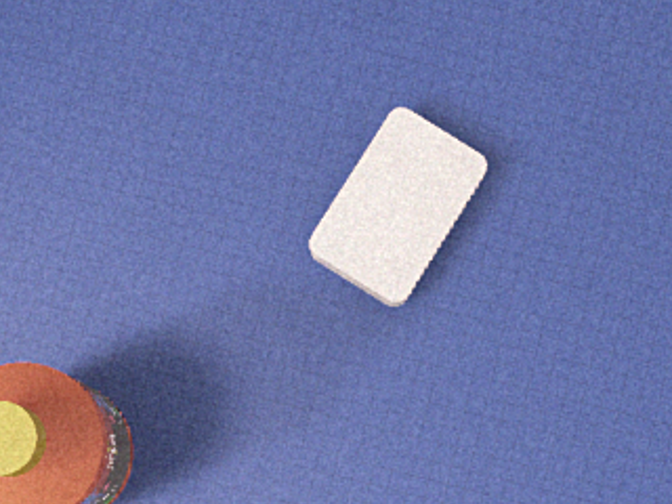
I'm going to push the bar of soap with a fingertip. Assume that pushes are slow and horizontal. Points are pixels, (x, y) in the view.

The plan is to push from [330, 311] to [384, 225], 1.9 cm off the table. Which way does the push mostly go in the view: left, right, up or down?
up

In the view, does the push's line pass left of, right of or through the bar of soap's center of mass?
Through it

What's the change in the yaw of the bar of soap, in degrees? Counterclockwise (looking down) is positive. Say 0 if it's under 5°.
0
